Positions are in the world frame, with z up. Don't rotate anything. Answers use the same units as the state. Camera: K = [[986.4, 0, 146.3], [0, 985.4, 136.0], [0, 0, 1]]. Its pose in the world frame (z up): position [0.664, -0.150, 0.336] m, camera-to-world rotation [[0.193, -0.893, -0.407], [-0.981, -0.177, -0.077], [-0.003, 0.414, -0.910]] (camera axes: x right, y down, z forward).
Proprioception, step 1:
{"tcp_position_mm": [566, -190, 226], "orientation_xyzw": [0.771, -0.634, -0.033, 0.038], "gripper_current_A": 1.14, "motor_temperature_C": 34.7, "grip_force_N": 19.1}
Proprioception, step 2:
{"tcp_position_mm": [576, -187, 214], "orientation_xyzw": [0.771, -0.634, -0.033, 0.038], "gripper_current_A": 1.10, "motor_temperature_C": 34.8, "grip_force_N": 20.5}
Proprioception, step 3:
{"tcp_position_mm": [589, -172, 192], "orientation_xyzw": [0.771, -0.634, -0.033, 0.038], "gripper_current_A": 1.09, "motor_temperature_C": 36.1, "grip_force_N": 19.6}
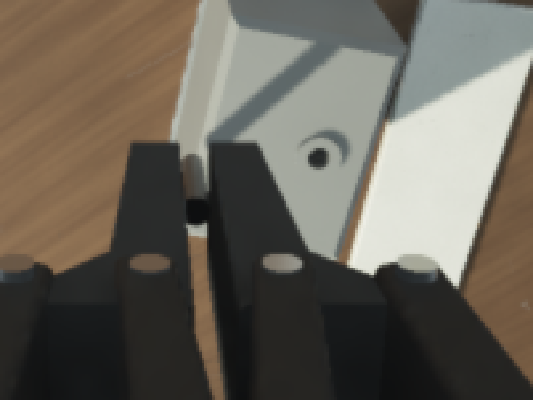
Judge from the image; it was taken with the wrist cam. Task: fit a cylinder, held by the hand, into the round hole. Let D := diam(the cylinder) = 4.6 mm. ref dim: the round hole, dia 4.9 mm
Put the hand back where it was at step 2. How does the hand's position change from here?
[-13, -15, 22]

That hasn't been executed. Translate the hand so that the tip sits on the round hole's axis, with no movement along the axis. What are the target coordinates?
[595, -198, 192]

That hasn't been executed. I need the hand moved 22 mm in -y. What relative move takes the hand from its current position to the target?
[0, -22, 0]

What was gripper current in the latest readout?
1.09 A
